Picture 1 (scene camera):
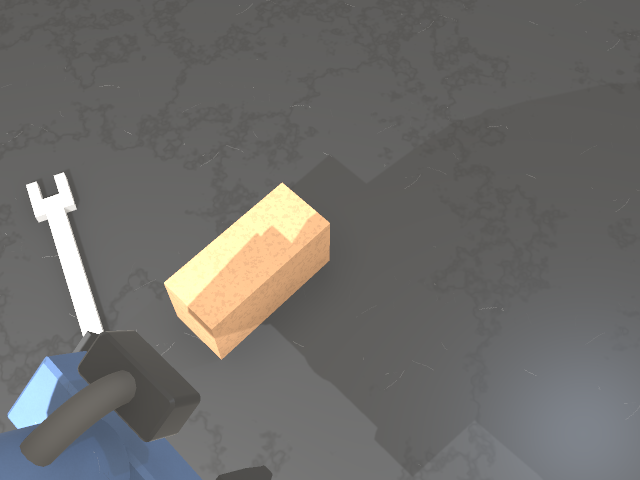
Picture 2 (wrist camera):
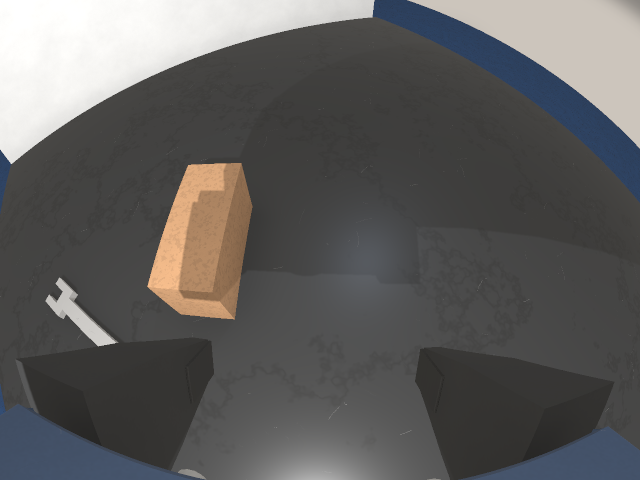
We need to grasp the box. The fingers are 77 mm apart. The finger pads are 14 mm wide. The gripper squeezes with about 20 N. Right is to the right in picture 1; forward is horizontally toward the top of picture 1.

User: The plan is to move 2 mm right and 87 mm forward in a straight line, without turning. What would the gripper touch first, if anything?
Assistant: Nothing
